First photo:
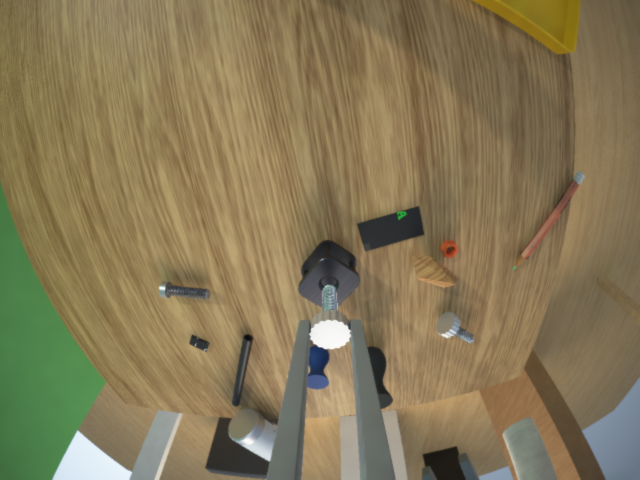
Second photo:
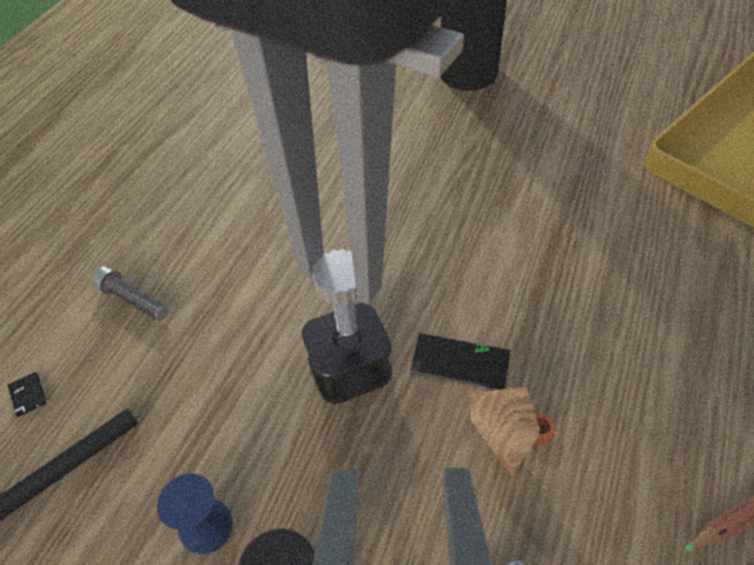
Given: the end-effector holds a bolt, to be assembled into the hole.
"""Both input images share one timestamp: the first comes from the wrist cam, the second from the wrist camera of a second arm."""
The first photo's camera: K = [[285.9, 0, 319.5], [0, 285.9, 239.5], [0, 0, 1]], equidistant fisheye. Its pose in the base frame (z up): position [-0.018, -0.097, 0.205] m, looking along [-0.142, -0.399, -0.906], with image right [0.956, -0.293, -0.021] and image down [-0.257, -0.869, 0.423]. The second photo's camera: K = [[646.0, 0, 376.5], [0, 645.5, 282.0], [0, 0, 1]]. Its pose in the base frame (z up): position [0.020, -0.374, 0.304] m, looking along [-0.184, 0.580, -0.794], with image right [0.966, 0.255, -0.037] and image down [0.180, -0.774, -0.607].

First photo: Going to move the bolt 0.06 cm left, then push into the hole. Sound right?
Yes. It's already straight, so go ahead.
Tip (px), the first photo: (329, 290)
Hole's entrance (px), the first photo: (328, 284)
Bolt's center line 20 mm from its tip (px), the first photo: (329, 307)
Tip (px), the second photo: (347, 327)
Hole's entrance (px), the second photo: (347, 336)
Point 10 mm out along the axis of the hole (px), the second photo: (345, 325)
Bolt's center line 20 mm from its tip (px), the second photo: (344, 304)
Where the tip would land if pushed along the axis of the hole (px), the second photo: (348, 336)
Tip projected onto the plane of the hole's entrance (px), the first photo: (329, 284)
